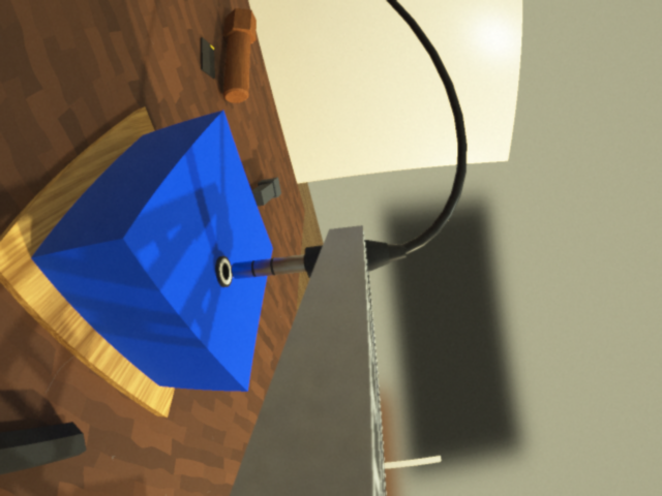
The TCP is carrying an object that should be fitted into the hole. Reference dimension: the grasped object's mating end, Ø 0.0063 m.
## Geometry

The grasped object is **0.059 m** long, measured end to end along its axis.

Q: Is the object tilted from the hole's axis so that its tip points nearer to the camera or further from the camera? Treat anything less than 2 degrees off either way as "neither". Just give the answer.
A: neither

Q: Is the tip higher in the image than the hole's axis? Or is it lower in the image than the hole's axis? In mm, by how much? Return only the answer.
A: 0 mm

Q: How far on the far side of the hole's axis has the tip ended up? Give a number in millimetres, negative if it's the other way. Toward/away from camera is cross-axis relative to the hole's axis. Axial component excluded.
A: 0

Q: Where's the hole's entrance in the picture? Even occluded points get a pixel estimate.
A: (225, 271)

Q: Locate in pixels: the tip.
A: (233, 271)

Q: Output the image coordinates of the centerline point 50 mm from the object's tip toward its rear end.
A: (362, 256)

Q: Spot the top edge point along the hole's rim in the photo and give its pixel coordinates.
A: (224, 262)

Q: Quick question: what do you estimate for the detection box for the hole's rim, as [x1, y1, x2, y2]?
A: [221, 262, 229, 280]

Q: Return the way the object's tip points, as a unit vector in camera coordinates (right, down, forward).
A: [-0.99, 0.12, 0.10]

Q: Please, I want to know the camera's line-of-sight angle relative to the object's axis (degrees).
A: 65 degrees

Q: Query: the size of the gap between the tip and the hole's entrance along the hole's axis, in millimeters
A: 3 mm

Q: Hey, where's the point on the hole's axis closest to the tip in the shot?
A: (233, 270)

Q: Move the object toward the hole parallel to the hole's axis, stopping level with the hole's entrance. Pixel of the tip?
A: (225, 272)

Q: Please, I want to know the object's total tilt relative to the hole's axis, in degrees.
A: 0 degrees
